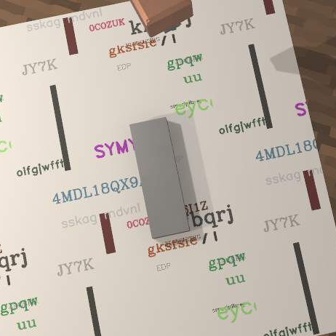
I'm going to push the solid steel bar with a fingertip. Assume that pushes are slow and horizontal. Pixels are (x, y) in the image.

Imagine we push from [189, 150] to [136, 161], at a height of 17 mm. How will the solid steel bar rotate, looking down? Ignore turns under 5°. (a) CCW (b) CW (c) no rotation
a
